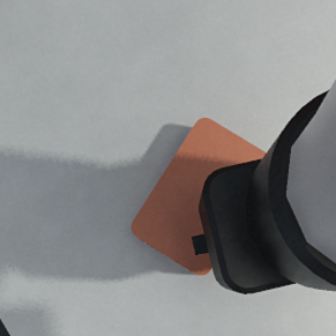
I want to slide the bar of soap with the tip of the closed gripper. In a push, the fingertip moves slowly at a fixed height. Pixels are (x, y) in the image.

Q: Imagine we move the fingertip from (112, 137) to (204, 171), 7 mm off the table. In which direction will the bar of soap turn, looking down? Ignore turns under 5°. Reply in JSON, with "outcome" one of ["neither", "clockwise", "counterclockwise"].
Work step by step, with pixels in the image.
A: In the image, it goes mostly right.
The center of mass is at (202, 198).
The push's line passes above the center of mass.
Pushing right, above the center of mass, turns it clockwise.
Answer: {"outcome": "clockwise"}
